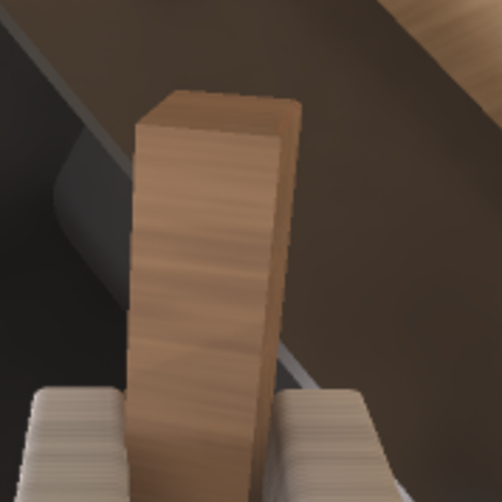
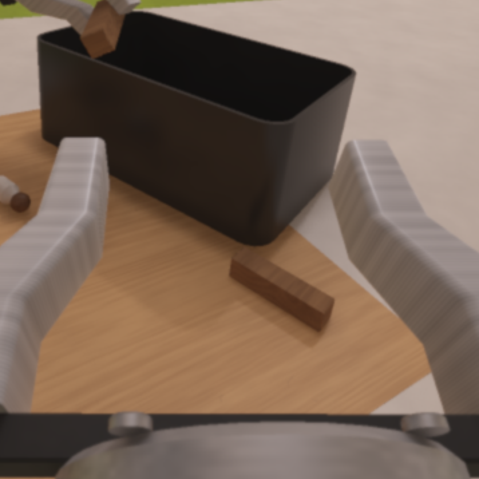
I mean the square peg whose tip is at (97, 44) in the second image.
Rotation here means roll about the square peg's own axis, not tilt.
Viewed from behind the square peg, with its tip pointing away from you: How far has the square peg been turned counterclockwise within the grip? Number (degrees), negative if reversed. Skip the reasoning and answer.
+19

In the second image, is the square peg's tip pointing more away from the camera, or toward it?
toward
